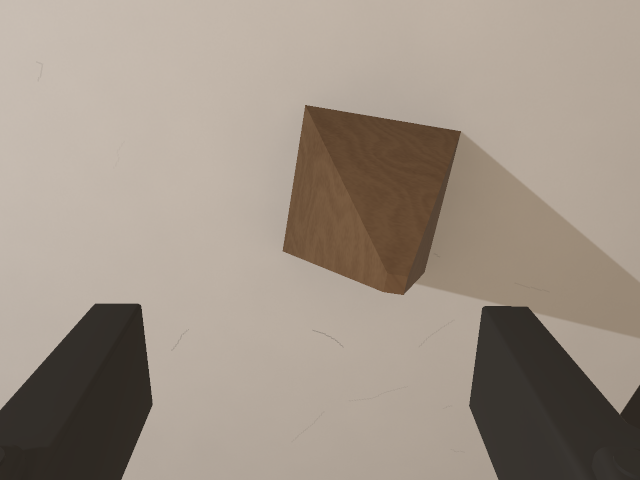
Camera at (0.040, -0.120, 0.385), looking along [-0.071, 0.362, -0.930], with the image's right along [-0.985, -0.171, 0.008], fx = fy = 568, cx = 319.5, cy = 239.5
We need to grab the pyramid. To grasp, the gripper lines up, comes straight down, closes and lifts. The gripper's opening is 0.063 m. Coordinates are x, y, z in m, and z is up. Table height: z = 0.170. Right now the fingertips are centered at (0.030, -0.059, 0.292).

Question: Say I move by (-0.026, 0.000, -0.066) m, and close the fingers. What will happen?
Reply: It's held firmly, and lifts cleanly.

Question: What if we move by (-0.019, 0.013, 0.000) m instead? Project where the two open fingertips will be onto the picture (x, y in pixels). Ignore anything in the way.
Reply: (239, 426) and (549, 428)

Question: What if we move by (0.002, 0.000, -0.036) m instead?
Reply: (178, 275) and (430, 277)
